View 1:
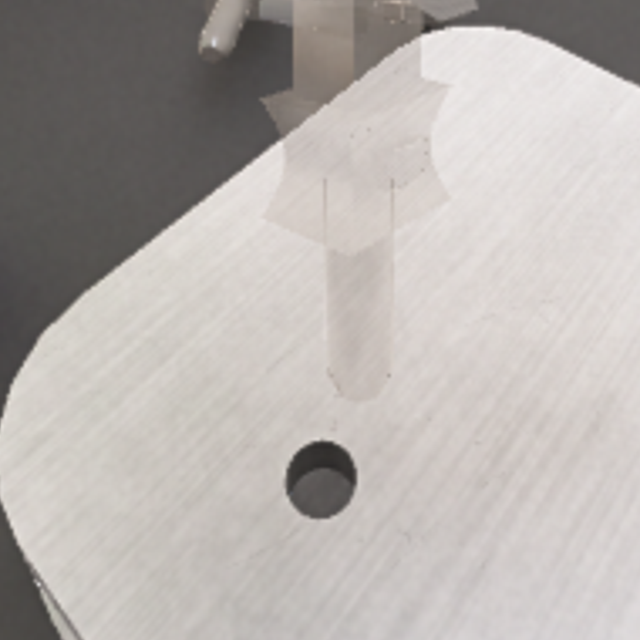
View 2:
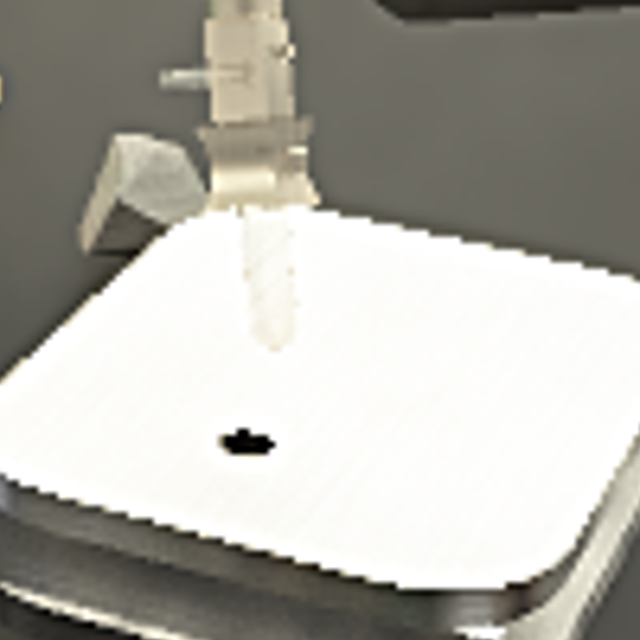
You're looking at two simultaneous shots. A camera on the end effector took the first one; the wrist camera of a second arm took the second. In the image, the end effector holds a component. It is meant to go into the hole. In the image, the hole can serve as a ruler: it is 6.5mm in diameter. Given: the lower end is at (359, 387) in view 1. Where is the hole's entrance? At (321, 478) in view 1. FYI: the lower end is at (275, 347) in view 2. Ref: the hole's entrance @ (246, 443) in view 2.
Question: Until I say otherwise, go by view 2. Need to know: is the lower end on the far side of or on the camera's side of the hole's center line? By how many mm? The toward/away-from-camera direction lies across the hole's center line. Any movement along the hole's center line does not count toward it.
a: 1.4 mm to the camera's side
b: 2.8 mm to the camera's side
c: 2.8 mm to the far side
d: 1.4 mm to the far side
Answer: c
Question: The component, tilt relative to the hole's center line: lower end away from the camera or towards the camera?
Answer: towards
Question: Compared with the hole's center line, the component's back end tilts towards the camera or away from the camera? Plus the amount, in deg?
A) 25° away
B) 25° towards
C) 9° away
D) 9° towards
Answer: A
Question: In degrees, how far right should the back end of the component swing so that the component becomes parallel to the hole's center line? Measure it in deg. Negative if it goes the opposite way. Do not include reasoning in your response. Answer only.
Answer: 9
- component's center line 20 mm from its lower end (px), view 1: (358, 158)
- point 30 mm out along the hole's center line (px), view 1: (309, 264)
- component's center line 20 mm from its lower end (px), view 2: (259, 172)
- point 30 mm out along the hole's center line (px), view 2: (261, 206)
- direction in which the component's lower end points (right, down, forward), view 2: [0.10, 0.99, 0.11]
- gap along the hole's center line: 11.4 mm
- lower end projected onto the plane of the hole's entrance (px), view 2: (269, 433)
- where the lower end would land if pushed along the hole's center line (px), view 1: (360, 458)
